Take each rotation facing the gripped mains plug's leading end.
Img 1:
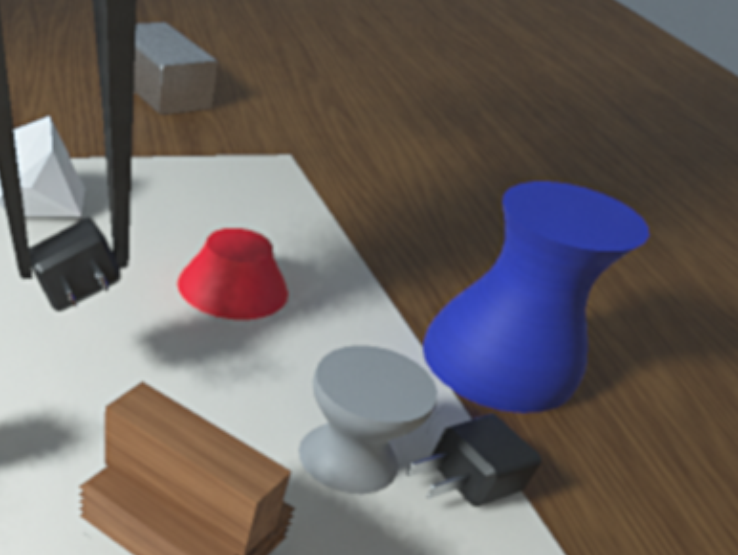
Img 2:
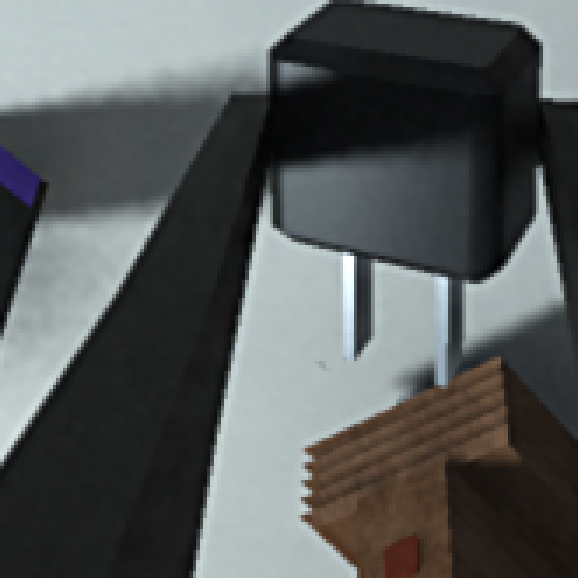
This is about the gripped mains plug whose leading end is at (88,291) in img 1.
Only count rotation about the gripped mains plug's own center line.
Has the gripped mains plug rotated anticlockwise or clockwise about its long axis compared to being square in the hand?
anticlockwise
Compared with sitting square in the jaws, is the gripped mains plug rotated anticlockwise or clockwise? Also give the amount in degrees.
anticlockwise, 21°
